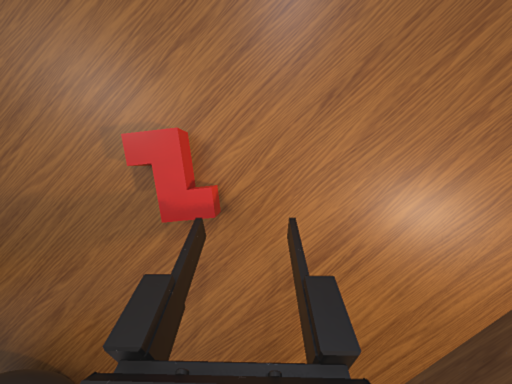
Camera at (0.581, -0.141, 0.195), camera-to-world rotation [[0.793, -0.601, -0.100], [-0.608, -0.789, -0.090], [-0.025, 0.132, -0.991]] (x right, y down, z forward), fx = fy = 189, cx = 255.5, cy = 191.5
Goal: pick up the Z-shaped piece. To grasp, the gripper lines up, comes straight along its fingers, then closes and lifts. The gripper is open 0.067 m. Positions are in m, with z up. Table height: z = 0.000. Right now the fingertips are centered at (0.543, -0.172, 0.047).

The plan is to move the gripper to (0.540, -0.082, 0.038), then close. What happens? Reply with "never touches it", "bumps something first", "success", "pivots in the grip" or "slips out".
never touches it
